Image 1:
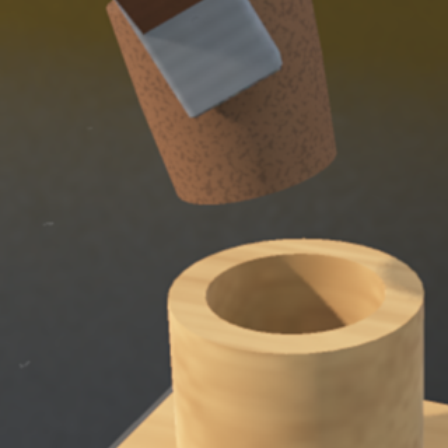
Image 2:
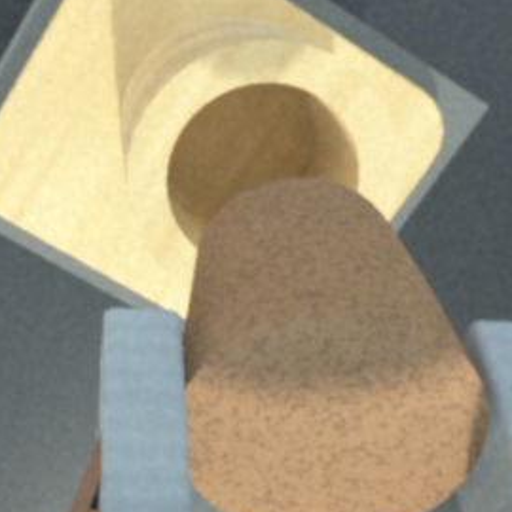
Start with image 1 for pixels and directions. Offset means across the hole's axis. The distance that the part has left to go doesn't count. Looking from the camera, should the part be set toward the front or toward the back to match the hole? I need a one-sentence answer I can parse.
It should be set toward the back.

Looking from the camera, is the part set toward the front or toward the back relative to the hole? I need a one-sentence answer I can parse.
It is set toward the front.

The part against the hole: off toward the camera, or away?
toward the camera

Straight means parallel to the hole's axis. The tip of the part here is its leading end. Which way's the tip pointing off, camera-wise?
Toward the camera.

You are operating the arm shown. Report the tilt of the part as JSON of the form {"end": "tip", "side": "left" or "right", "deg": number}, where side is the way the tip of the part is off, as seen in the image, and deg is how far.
{"end": "tip", "side": "right", "deg": 13}

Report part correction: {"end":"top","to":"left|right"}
{"end":"top","to":"right"}

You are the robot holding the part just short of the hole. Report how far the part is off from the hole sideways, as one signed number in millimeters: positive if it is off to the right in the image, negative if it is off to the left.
-6.0 mm

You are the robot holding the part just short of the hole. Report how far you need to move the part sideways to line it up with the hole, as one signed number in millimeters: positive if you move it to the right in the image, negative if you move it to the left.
+6.0 mm
